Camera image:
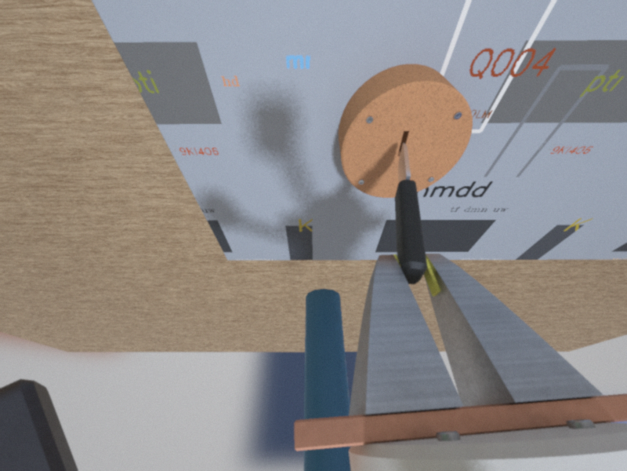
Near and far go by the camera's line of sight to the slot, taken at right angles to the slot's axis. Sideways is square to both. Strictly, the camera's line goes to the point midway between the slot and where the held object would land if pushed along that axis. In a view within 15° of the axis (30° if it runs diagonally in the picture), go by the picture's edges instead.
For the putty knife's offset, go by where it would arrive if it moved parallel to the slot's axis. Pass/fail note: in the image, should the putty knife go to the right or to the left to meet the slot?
To the right
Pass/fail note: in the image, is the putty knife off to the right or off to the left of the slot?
Off to the left
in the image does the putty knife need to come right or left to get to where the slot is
right
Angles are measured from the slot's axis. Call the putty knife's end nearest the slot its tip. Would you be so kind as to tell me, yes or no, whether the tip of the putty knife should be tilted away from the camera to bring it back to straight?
No
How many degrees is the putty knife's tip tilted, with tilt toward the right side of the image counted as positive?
8.5°
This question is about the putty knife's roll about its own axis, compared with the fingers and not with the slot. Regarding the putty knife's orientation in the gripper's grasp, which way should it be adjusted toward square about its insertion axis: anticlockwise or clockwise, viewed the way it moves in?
Clockwise
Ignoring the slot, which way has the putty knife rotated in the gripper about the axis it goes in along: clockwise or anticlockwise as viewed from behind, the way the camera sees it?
anticlockwise
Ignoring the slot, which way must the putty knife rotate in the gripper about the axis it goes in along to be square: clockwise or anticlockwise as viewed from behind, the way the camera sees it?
clockwise
